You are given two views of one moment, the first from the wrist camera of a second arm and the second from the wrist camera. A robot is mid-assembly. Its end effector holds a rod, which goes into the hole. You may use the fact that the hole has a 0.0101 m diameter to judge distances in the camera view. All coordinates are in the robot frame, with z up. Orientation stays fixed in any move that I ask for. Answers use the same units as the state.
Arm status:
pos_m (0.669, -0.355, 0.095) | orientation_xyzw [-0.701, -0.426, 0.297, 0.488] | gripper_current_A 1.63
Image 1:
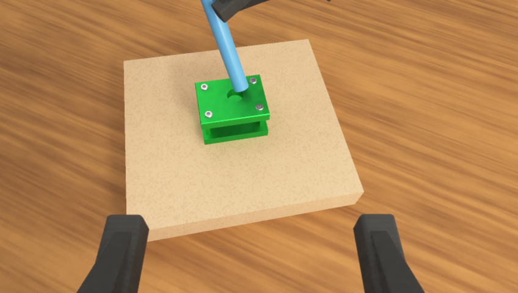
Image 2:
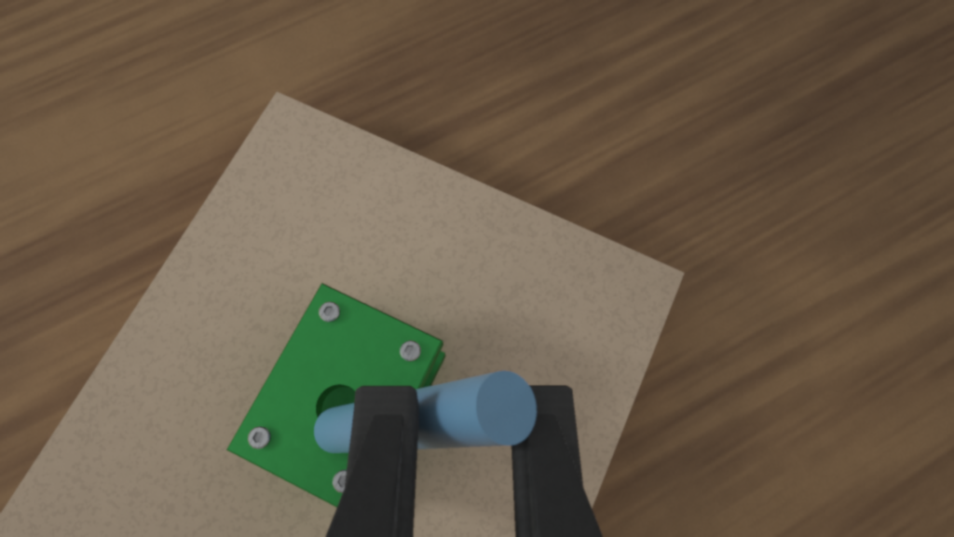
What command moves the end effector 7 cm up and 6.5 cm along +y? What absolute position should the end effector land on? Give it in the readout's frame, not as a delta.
(0.669, -0.290, 0.165)
